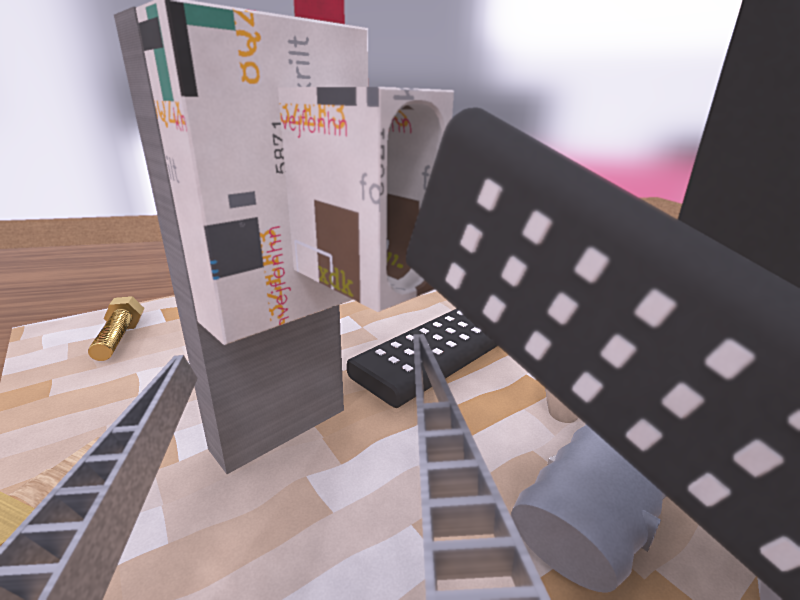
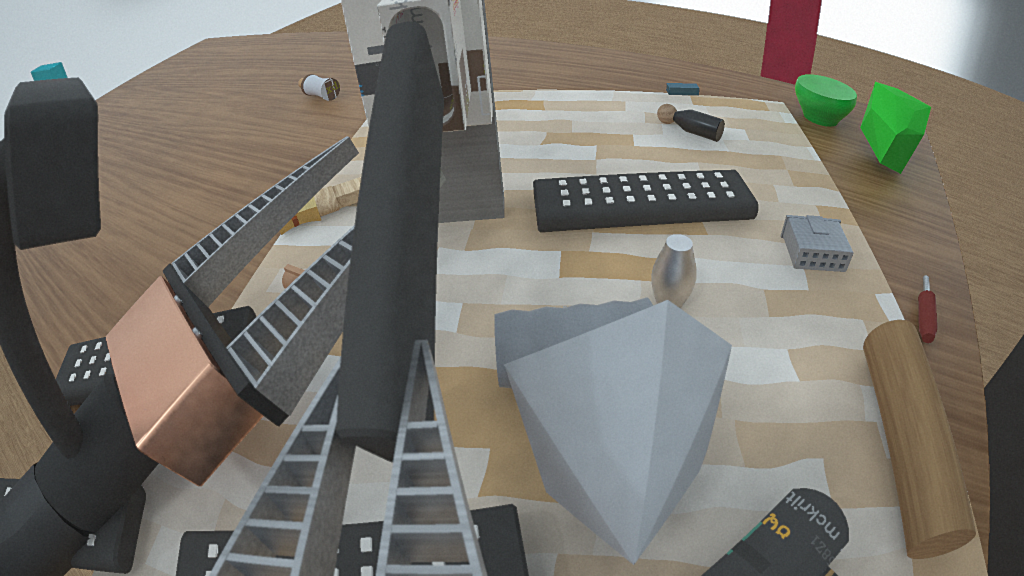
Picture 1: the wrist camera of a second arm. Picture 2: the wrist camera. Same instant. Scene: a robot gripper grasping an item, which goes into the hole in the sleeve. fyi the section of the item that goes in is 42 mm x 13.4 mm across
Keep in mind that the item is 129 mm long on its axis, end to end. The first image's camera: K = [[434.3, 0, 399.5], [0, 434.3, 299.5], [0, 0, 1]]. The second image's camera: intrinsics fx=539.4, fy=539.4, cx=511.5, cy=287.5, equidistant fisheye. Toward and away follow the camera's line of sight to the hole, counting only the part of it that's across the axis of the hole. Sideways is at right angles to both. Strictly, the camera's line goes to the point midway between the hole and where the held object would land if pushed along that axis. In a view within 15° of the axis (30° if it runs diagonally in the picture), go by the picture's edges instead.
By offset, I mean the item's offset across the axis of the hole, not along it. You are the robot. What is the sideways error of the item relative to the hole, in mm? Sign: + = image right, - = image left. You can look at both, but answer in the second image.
-2.4 mm
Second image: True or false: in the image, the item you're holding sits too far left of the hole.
True
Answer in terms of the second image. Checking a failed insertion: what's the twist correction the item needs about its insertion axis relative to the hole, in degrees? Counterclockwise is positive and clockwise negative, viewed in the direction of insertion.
-2°
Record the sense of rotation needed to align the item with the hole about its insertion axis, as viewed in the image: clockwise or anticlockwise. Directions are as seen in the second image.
clockwise
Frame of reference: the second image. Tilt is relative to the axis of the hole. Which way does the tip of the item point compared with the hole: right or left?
Left
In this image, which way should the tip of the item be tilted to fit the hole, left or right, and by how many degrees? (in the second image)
Right, 10 degrees
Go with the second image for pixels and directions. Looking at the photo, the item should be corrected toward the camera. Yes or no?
No
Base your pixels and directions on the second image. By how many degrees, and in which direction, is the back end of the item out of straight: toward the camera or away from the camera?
18°, away from the camera
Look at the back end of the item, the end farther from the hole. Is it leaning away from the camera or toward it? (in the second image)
Away
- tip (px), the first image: (439, 193)
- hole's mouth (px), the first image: (415, 204)
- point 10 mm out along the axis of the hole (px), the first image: (445, 211)
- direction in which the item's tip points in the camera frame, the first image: [-0.64, -0.62, 0.46]
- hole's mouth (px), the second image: (422, 69)
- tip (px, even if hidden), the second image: (417, 66)
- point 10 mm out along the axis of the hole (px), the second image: (419, 79)
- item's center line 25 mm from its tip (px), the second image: (411, 116)
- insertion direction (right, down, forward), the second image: [-0.02, -0.68, 0.73]
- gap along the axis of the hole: 8.1 mm
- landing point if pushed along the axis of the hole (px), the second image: (420, 59)
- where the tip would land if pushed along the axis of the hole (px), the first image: (415, 188)
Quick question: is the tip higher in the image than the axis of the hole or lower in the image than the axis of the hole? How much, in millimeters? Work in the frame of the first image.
3.9 mm higher
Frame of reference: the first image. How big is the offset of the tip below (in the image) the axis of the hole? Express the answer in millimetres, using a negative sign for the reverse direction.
-3.9
